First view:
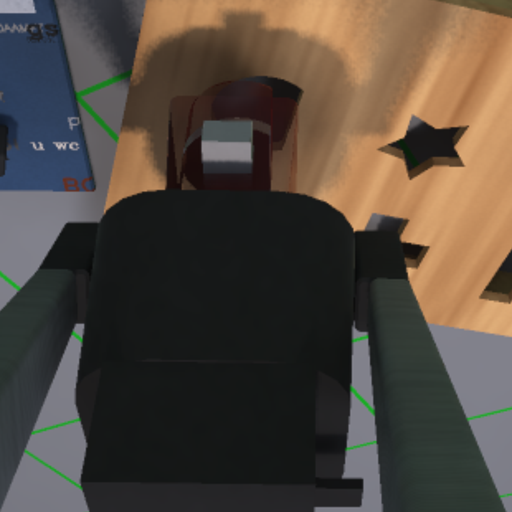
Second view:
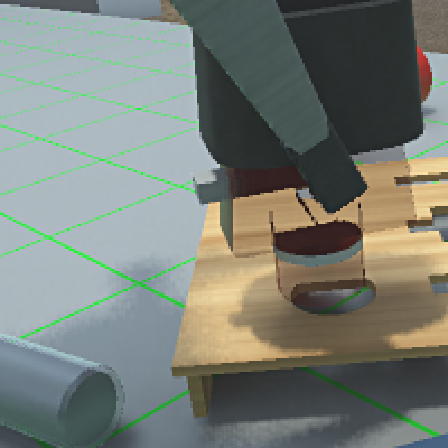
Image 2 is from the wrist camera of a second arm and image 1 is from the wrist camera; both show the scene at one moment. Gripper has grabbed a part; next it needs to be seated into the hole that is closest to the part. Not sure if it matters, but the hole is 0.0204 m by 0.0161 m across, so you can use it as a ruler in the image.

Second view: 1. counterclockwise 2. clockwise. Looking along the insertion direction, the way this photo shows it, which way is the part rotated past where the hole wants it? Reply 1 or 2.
1

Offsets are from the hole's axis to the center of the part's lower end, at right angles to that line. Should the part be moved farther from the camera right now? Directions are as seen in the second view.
Yes

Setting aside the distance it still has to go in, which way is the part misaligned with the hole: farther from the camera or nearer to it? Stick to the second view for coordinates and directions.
Nearer

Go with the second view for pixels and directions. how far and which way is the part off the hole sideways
2.6 mm left

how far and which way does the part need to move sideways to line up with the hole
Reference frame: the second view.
2.6 mm right
